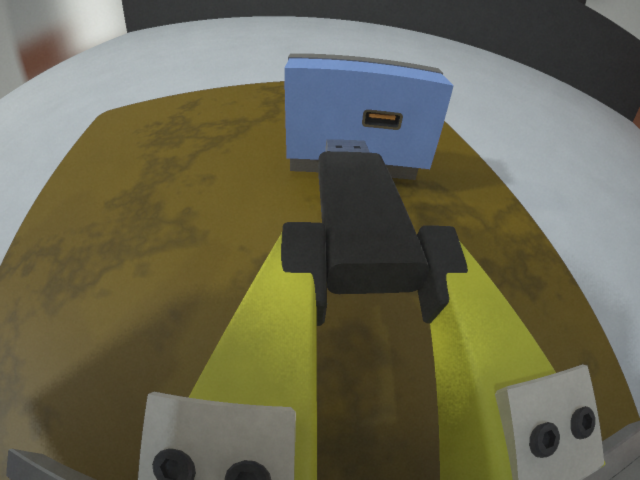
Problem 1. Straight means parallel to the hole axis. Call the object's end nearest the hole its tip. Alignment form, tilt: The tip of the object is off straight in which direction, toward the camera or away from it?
The tip is off straight by 5° away from the camera.

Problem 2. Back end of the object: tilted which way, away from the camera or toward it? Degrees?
Toward the camera, 5°

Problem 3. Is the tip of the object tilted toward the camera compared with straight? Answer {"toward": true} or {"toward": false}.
{"toward": false}

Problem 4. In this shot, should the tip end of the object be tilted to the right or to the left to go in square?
It should be tilted to the right.

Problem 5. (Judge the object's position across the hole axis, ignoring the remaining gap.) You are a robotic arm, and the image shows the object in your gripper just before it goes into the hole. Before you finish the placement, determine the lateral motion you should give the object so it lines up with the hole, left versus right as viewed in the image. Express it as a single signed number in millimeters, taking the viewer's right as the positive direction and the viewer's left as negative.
+13.9 mm

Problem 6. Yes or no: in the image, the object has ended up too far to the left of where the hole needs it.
Yes

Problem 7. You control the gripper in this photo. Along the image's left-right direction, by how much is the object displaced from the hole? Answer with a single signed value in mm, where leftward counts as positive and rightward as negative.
+13.9 mm
